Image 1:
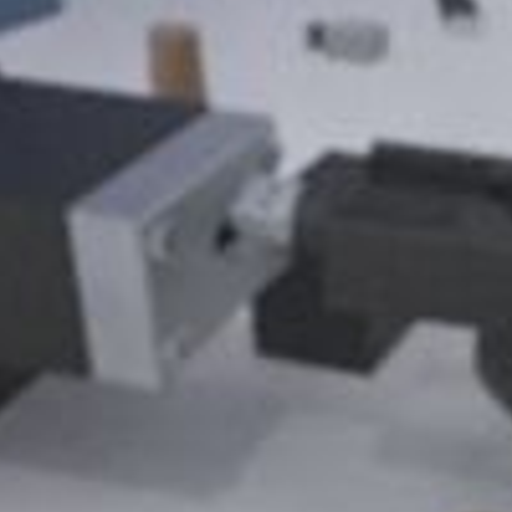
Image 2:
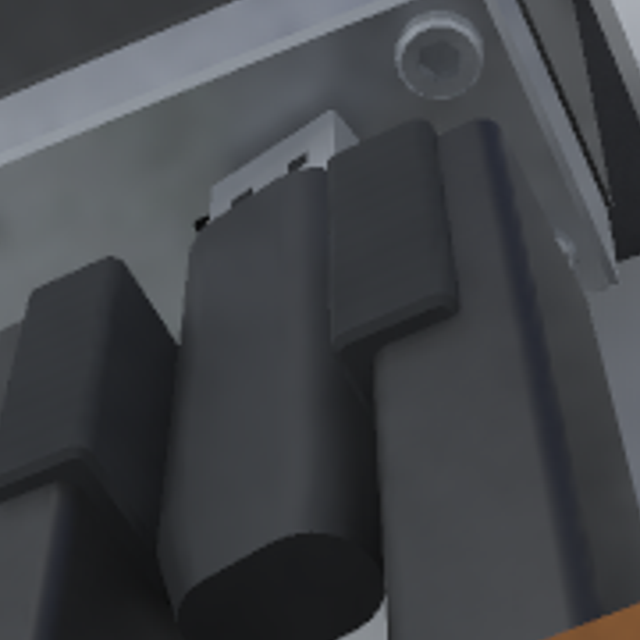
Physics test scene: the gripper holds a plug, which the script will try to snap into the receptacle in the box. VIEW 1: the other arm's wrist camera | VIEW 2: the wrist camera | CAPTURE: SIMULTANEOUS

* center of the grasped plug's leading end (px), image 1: [241, 202]
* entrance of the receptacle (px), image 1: [229, 232]
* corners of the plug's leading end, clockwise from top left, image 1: [251, 174], [254, 195], [232, 231], [228, 210]
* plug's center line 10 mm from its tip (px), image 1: [293, 210]
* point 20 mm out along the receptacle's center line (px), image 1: [330, 248]
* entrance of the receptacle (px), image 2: [274, 220]
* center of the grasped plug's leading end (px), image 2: [287, 167]
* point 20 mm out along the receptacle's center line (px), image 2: [253, 361]
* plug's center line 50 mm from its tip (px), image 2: [280, 593]
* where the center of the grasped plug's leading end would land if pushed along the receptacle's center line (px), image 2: [288, 160]
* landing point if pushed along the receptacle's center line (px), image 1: [236, 201]
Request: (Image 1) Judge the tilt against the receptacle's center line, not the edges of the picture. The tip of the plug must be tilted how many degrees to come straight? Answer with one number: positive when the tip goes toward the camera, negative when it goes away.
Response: -3°
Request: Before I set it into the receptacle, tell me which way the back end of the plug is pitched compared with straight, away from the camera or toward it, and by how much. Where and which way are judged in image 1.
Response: Away from the camera by 3°
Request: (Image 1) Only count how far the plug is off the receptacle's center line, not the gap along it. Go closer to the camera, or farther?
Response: Closer.
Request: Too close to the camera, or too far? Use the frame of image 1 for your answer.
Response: Too far.
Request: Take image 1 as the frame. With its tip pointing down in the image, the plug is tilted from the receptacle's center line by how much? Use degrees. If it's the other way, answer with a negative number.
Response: +1
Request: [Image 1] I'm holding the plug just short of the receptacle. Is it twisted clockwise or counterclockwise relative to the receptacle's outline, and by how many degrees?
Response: Counterclockwise, 11 degrees.
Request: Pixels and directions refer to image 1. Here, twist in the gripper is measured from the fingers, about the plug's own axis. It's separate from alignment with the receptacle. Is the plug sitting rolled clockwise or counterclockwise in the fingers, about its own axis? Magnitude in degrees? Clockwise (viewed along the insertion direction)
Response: counterclockwise, 9 degrees
